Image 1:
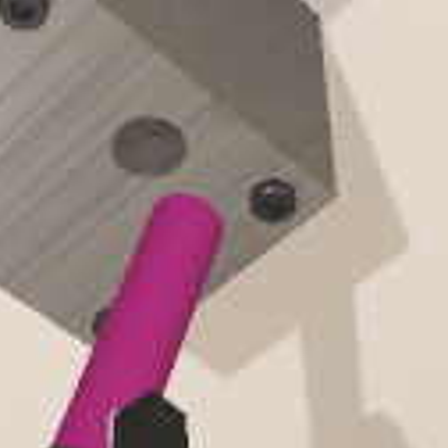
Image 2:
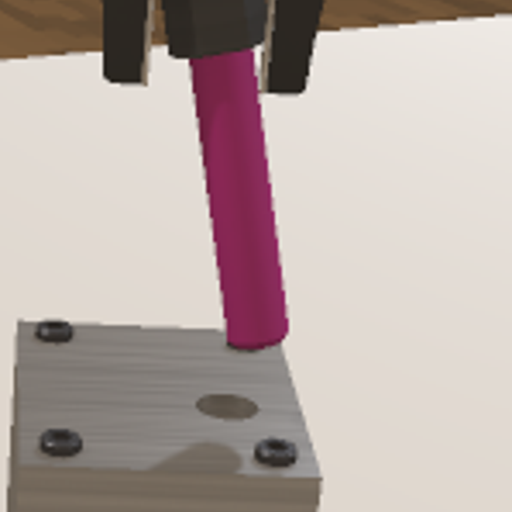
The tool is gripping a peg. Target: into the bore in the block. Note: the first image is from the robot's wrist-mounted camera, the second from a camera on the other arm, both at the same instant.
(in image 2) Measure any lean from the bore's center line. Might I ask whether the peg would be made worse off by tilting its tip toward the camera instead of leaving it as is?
Yes

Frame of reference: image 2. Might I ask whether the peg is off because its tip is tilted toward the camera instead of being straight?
Yes

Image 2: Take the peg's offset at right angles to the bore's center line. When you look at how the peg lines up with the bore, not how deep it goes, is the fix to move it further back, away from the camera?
Yes

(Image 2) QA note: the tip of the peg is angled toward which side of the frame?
Right

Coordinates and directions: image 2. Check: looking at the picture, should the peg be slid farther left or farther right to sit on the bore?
Farther left

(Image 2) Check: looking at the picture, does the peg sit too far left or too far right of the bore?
Too far right

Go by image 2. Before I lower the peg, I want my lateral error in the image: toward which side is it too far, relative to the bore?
The right.
